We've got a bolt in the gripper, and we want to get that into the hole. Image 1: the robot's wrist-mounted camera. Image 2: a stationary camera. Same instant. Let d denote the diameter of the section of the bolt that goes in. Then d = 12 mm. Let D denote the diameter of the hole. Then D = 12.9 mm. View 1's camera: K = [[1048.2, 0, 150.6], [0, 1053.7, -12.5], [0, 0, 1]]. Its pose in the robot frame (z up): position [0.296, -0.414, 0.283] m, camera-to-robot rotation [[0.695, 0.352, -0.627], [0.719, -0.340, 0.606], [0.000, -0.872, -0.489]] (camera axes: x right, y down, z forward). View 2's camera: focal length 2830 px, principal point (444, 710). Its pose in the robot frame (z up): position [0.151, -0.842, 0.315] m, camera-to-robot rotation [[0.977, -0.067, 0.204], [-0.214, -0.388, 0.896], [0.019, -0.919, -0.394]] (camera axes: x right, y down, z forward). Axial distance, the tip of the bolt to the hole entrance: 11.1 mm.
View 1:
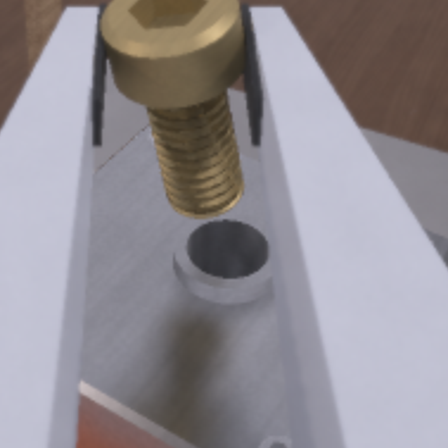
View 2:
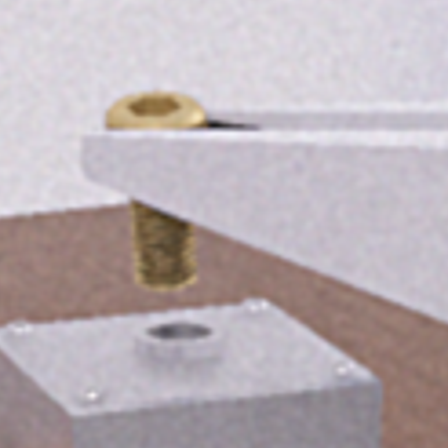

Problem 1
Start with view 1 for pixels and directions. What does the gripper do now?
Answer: Tilt the bolt's top 10 deg right and 5 deg away from the camera, pivoting on its bottom. Shift the bolt 4 mm right. Then push it straight in.
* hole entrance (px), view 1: (227, 248)
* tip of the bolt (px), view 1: (205, 191)
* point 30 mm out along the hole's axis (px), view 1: (235, 87)
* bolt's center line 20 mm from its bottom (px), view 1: (184, 88)
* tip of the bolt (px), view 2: (166, 278)
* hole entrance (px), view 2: (179, 331)
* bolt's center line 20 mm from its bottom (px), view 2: (159, 179)
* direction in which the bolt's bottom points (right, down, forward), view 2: [0.01, 0.83, 0.56]
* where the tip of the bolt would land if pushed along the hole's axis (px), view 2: (167, 336)
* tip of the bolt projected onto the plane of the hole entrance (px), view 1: (203, 247)
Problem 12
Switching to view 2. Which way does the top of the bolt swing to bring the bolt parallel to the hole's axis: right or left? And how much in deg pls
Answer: 3 deg right
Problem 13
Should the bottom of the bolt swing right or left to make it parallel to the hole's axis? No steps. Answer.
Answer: left
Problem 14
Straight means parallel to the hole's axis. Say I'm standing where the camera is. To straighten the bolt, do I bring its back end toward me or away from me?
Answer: Away
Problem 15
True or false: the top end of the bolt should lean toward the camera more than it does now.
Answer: False
